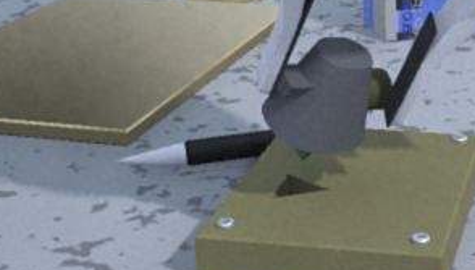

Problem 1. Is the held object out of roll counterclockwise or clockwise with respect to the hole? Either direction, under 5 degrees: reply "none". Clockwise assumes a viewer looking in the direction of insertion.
counterclockwise

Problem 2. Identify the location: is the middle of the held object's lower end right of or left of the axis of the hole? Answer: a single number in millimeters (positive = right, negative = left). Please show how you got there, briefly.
Leading end at (303, 144), hole at (296, 186)
Gap along the axis ≈ 11.4 mm
Pushed straight in, it lands at (305, 187)
Its miss has a component of 8.6 px right
Scale that way ≈ 4.11 px/mm
Offset = 8.6 / 4.11 = 2.1 mm
Answer: +2.1

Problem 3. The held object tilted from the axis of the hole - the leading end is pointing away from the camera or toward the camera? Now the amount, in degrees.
away, 18 degrees

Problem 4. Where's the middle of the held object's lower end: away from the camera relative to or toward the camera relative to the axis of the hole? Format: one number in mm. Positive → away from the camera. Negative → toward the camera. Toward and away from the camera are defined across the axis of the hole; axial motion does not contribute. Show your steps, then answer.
Leading end at (303, 144), hole at (296, 186)
Gap along the axis ≈ 11.4 mm
Pushed straight in, it lands at (305, 187)
Its miss has a component of 1.5 px toward the camera
Scale that way ≈ 1.69 px/mm
Offset = 1.5 / 1.69 = 0.9 mm
Answer: -0.9

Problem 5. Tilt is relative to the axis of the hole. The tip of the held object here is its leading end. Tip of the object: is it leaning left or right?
Left.

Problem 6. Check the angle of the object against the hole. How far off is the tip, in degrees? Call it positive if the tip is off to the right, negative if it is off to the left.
-21°

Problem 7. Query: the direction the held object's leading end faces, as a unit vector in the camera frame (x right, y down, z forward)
[-0.39, 0.78, 0.50]

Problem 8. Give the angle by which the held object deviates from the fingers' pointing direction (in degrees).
0 degrees

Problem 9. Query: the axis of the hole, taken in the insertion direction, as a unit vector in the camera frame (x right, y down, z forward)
[0.01, 0.95, 0.30]

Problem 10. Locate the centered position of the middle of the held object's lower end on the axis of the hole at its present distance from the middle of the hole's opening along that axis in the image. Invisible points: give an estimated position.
(294, 143)
